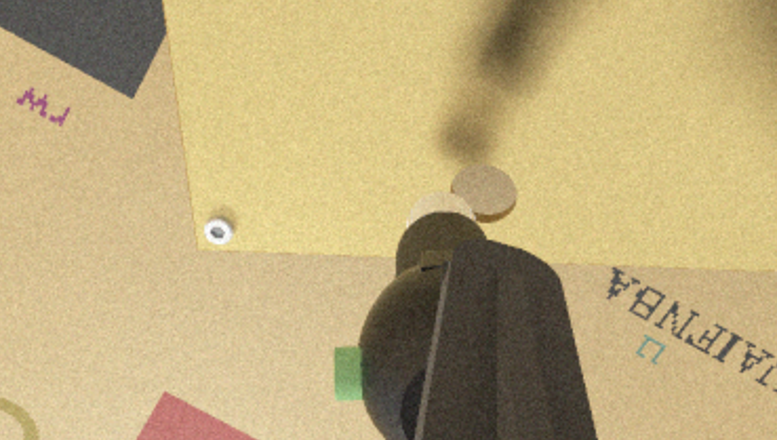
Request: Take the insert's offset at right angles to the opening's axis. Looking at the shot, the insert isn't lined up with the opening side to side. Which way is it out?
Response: Left

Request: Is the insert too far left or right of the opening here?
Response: left

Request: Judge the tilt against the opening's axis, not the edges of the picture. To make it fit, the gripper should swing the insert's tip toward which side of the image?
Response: Right

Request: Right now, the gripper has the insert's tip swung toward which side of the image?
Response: Left

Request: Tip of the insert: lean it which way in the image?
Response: Right

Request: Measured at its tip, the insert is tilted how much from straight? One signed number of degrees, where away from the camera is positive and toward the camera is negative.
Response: +19°

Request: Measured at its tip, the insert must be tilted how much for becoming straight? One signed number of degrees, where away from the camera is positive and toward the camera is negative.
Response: -19°

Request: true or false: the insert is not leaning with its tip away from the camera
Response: false
